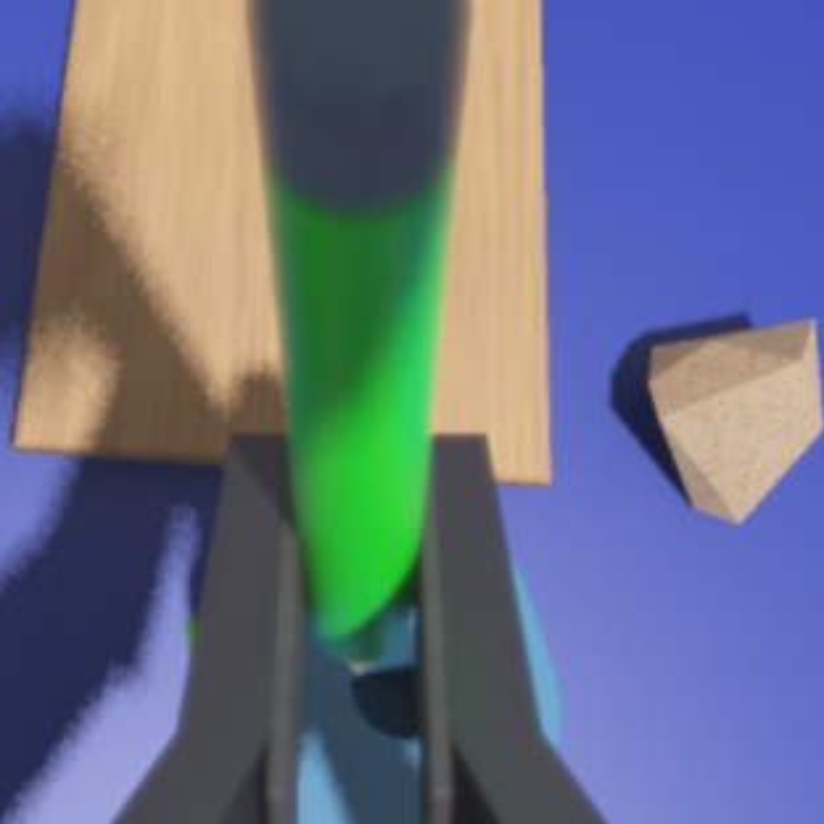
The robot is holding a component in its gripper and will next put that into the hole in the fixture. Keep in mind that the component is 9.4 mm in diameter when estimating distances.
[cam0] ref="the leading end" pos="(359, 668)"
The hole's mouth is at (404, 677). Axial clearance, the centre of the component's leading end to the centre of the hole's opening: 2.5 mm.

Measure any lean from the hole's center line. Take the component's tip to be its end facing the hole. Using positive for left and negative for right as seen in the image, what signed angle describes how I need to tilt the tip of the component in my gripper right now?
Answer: 8°
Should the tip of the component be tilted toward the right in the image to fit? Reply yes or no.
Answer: no
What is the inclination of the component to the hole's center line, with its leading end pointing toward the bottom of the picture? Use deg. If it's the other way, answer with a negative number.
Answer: 0
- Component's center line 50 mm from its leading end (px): (359, 499)
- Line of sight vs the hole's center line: 16°
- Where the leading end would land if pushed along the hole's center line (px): (355, 674)
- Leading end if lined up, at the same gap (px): (408, 671)
